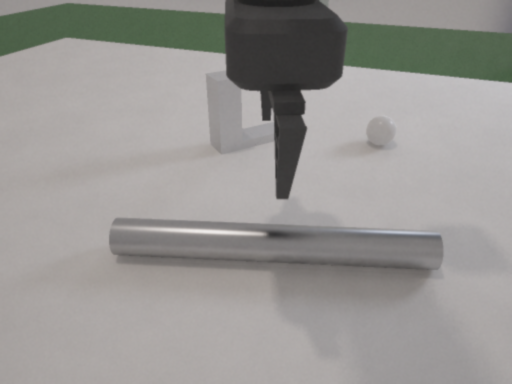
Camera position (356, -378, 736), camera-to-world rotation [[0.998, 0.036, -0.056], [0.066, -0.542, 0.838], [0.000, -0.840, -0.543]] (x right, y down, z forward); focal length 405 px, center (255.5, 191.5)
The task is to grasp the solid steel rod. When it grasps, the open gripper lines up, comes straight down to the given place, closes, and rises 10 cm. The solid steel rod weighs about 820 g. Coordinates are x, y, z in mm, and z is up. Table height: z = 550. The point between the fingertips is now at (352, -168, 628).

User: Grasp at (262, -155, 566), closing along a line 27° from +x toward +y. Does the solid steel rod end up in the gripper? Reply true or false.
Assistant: false
